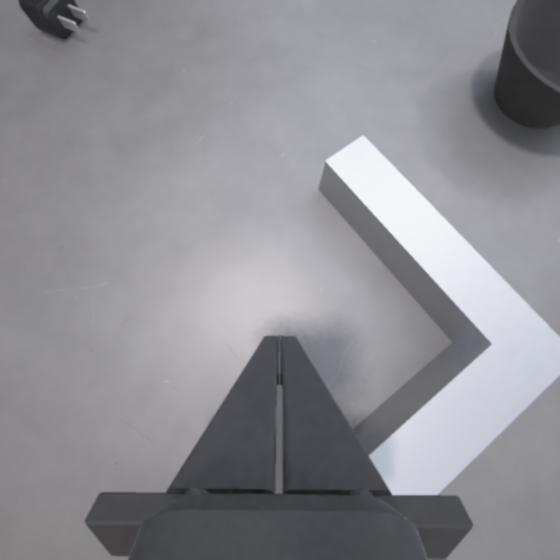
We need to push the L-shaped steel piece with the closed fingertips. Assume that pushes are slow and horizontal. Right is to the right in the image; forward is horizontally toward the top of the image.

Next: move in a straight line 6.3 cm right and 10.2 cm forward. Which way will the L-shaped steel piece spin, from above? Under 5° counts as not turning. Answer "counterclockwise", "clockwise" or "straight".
clockwise

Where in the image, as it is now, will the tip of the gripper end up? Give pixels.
(385, 165)

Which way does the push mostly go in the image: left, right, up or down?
up
